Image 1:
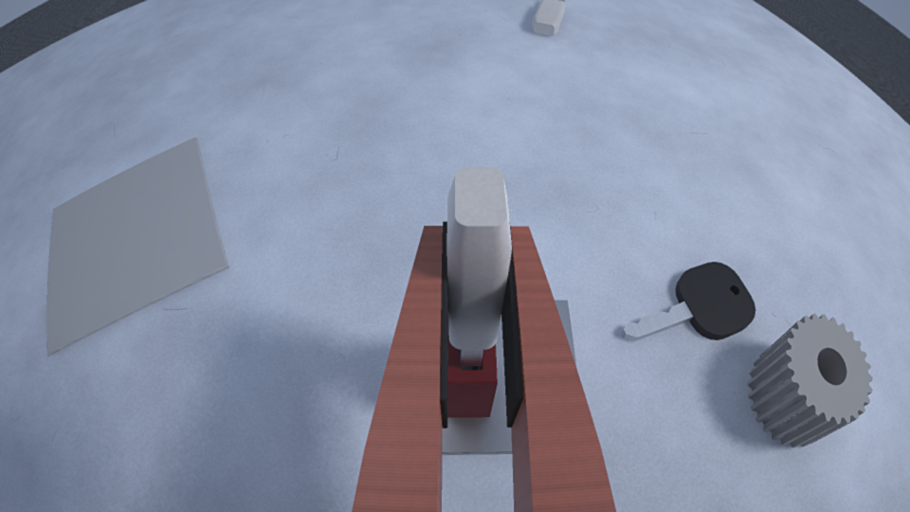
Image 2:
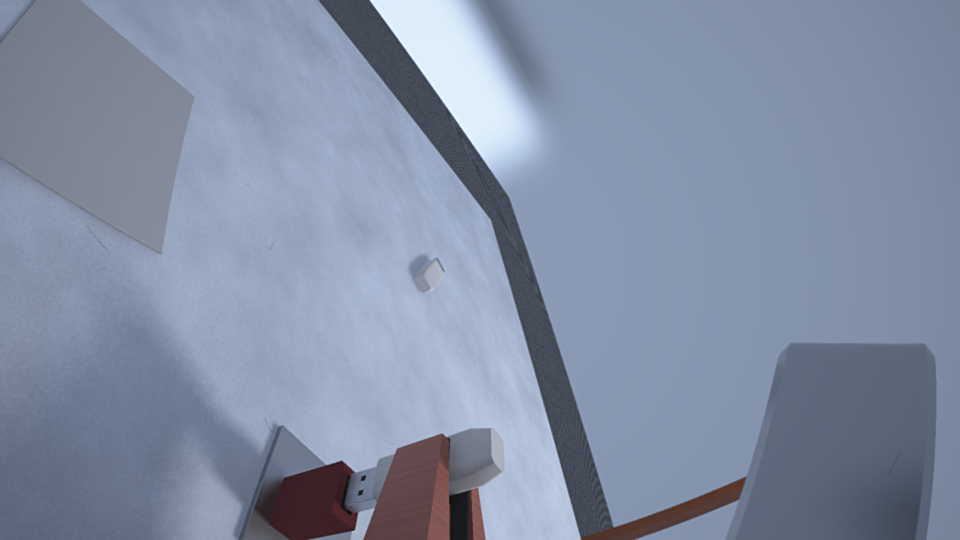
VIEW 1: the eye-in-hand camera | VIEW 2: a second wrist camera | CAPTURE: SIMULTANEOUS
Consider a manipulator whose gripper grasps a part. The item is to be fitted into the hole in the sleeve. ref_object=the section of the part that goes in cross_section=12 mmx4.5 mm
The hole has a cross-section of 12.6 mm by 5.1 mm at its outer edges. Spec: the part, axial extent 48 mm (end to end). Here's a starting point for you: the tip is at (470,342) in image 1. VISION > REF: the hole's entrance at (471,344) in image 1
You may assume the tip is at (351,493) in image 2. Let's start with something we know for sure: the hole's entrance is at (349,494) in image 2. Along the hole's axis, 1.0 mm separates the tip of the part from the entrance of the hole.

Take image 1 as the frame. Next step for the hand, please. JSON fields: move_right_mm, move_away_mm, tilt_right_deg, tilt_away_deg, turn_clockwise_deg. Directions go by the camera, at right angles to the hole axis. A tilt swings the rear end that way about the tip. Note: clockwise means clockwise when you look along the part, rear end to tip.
{"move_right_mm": 0.1, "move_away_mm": -0.2, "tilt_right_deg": 0, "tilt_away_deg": 0, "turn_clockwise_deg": 0}
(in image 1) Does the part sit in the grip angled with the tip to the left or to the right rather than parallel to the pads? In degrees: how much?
0 deg
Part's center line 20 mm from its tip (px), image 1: (473,296)
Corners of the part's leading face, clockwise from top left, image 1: (460,318), (480,318), (481,366), (461,366)
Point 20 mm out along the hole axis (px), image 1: (474,300)
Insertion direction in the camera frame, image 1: [0.00, 0.59, 0.81]
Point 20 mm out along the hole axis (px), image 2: (404,479)
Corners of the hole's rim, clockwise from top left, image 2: (347,473), (357,482), (351,516), (340,507)
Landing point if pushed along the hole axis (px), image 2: (349,494)
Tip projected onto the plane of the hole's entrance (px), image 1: (470,344)
